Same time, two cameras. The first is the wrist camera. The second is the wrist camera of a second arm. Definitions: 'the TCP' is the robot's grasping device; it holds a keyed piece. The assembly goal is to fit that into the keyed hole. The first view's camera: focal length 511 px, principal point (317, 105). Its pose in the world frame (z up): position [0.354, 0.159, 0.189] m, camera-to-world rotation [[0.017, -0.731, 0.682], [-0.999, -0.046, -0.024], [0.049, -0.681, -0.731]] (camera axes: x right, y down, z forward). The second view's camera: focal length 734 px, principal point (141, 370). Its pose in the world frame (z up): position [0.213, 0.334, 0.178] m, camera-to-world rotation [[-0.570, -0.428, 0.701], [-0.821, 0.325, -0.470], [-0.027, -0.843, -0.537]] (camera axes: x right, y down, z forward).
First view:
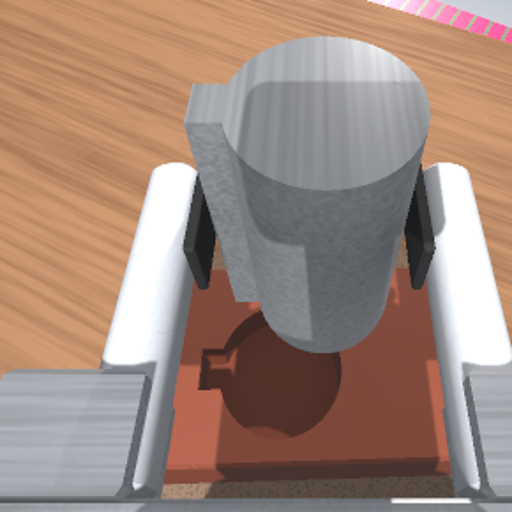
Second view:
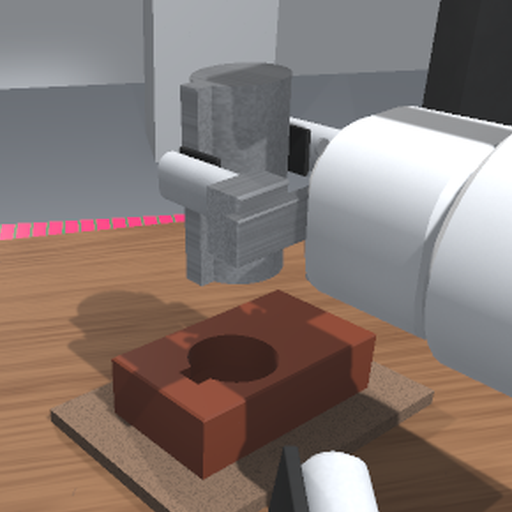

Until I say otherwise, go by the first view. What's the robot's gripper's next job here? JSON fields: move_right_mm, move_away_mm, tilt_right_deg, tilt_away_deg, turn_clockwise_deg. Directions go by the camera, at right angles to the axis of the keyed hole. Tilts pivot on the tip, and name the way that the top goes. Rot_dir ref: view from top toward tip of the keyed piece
{"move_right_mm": -10.3, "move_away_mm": -11.4, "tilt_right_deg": 3, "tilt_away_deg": 0, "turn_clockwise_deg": -2}

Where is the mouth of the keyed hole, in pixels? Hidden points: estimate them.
(280, 367)

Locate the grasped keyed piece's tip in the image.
(322, 285)

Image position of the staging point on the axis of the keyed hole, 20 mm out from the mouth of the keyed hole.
(280, 344)

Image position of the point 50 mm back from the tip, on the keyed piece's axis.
(324, 177)

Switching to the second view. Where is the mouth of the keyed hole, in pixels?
(233, 357)

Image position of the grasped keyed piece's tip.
(238, 264)

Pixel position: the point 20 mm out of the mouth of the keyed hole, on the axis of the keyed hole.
(235, 313)

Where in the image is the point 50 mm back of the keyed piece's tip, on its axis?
(239, 137)

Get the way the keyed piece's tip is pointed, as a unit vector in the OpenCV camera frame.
[0.07, 0.83, 0.56]

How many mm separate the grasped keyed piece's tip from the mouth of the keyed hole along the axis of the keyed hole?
33.9 mm

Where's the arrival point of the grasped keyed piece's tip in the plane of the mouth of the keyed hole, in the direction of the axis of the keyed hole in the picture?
(235, 338)

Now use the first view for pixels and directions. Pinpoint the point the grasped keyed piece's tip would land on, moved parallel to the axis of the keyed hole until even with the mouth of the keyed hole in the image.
(316, 330)

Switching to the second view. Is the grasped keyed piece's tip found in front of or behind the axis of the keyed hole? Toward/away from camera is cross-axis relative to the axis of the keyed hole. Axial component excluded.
behind
